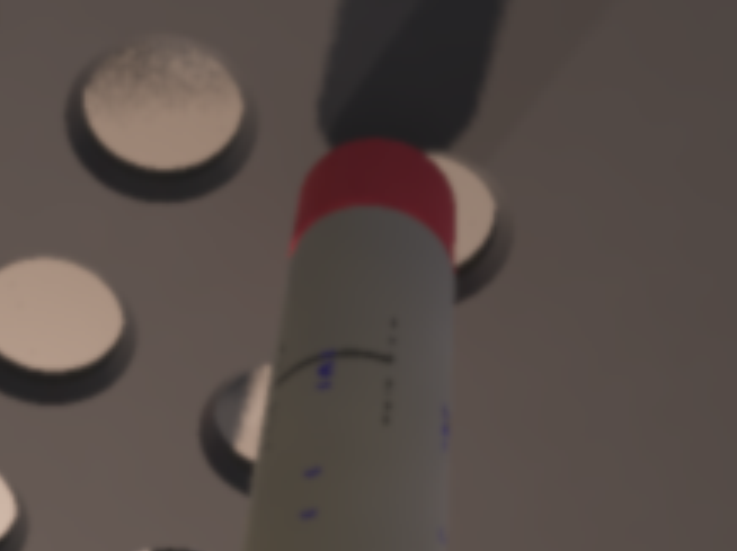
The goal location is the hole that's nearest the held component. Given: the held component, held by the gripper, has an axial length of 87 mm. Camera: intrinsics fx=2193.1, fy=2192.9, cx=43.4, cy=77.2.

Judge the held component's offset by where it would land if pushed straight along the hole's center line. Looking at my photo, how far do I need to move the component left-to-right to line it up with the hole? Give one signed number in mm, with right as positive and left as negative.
+2 mm
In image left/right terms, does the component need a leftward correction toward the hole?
No
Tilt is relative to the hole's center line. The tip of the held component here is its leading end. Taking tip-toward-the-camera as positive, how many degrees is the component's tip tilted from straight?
-3.5 degrees
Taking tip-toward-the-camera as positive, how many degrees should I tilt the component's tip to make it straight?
3.5 degrees
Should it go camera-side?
No.
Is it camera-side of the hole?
Yes.
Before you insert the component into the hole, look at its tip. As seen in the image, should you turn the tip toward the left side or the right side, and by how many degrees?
The left side, 4.7 degrees
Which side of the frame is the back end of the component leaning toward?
Left
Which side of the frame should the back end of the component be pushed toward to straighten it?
Right
